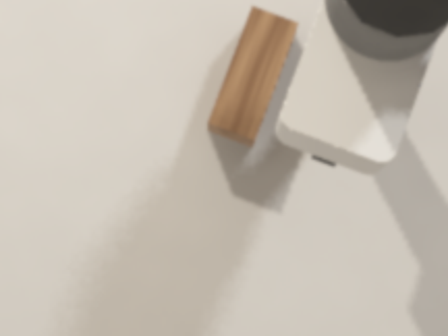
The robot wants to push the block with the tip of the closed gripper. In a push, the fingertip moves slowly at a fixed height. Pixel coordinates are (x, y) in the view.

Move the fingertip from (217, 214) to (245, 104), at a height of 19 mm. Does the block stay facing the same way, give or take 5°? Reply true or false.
true
